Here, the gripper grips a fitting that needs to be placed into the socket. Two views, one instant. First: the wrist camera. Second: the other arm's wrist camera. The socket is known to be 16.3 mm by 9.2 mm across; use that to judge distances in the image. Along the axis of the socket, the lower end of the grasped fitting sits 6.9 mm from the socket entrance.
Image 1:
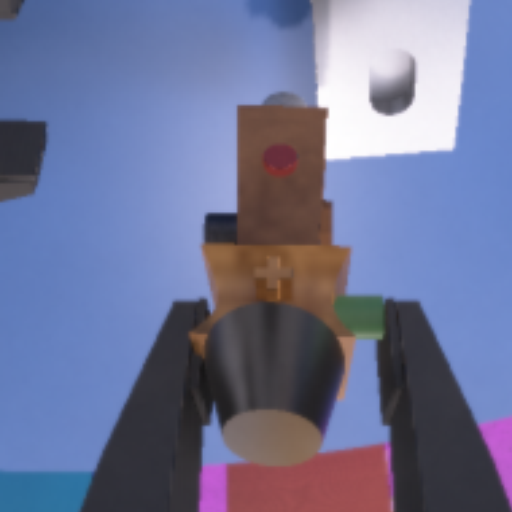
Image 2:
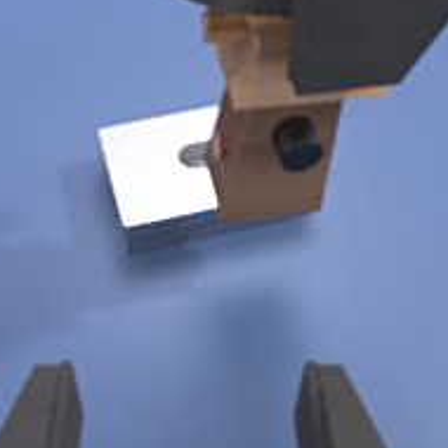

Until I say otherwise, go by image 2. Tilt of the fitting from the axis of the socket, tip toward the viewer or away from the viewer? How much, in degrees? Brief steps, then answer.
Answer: If it were straight, the fitting would be seen about 40° from end-on
It's seen about 39° from end-on
Its back end leans 40 - 39 = 1° toward the viewer, so its tip points away from the viewer
=> away, 1°

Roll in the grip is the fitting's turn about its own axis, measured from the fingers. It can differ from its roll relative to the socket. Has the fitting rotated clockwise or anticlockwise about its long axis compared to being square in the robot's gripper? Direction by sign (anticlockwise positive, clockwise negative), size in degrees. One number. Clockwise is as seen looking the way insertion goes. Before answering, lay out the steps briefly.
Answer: Across its tip, its midline runs from [217, 206] to [292, 198]
Square in the fingers, that would run from [217, 206] to [292, 198]
So it's rolled about 0°
=> 0

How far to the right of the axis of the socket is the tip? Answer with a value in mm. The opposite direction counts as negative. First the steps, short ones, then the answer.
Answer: Tip at [255, 202], socket at [212, 152]
Gap along the axis ≈ 6.9 mm
Pushed straight in, it lands at [253, 224]
Its miss has a component of 45.2 px to the right
Scale that way ≈ 4.75 px/mm
Offset = 45.2 / 4.75 = 9.5 mm
=> 9.5

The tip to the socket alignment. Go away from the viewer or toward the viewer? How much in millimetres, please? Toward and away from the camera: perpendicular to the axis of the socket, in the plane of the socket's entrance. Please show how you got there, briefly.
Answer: Image 2: tip at [255, 202], socket at [212, 152]
Image 1: tip at [284, 122], socket at [392, 83]
Let g be the gap along the axis, d the offset away from image 2's camera, and s the offset to the right in image 2
s ≈ 9.5 mm
In image 2 it looks -9.4 mm out along the axis: 0.7 g + 0.71 d - 0.03 s = -9.4
In image 1 it looks -21.4 mm across the axis (right is positive): 0.83 d - 0.56 s = -21.4
Solving: g = 6.6 mm, d = -19.4 mm
=> away, 19.4 mm

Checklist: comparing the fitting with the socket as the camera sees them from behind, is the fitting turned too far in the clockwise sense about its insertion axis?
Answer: Yes

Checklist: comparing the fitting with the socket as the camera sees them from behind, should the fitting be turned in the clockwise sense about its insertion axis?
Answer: No

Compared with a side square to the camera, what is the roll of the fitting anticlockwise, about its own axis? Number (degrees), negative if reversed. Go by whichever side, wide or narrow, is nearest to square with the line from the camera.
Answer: 26
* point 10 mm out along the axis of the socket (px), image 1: [401, 115]
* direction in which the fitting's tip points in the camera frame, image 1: [0.01, -0.74, 0.68]
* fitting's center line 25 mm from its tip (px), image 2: [279, 108]
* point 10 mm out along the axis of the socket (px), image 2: [213, 119]
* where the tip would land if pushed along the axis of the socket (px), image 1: [283, 100]

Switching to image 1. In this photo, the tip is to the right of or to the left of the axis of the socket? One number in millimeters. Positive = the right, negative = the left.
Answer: -21.6

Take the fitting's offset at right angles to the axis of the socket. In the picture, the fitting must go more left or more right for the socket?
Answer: More right
